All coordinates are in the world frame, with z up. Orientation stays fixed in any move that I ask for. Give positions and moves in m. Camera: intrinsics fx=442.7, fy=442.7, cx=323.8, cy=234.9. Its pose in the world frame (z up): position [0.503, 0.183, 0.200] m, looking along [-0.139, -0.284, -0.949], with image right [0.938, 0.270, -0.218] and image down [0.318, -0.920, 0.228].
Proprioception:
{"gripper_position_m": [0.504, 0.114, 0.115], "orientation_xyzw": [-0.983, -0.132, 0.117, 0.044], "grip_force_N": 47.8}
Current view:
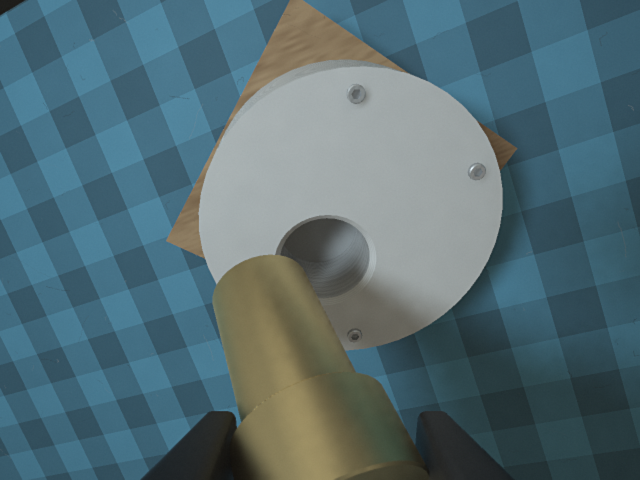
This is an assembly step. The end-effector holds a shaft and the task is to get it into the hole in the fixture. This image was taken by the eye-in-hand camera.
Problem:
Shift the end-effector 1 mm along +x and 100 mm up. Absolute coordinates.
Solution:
[0.505, 0.114, 0.215]

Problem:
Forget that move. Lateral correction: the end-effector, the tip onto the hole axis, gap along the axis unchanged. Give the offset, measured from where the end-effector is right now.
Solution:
[0.020, 0.004, -0.007]
